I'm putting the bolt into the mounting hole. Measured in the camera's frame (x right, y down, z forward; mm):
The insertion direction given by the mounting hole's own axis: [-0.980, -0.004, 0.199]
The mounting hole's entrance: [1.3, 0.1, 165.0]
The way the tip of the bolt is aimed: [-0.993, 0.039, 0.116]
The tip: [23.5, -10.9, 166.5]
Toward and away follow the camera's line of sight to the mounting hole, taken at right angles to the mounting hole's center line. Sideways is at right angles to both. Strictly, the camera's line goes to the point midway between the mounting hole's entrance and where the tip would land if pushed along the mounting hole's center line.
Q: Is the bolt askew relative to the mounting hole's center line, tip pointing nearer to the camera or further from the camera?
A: nearer
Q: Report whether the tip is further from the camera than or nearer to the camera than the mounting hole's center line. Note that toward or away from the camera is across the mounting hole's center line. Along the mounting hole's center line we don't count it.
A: further
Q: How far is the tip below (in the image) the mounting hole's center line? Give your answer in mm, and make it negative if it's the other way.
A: -10.9
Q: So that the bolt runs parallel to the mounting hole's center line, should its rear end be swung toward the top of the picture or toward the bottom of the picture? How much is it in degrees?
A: down, 2 deg
